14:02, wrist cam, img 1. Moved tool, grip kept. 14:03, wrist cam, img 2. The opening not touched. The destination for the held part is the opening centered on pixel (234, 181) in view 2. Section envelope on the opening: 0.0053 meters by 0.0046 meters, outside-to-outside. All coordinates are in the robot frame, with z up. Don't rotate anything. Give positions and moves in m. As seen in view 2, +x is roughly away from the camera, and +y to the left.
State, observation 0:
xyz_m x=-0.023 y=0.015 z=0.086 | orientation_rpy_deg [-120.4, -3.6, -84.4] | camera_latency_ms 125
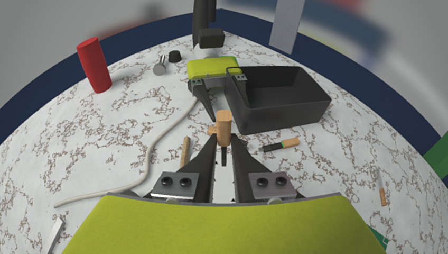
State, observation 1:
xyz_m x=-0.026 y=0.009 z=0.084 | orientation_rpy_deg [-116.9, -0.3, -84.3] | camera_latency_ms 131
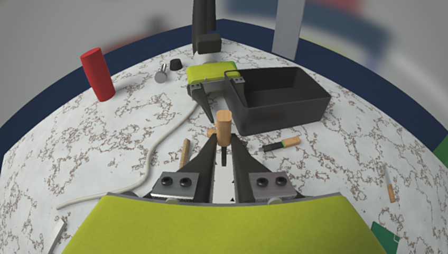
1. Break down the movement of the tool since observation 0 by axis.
x=-0.003 y=-0.006 z=-0.002
